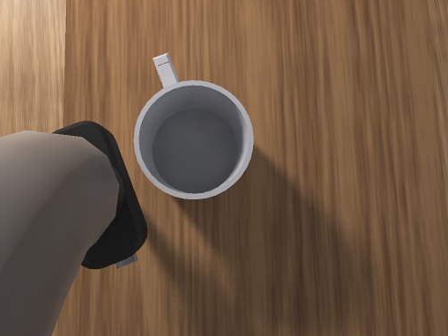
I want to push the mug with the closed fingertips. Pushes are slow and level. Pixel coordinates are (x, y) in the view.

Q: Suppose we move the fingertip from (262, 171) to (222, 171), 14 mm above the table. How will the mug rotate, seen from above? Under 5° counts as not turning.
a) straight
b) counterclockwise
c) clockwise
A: c
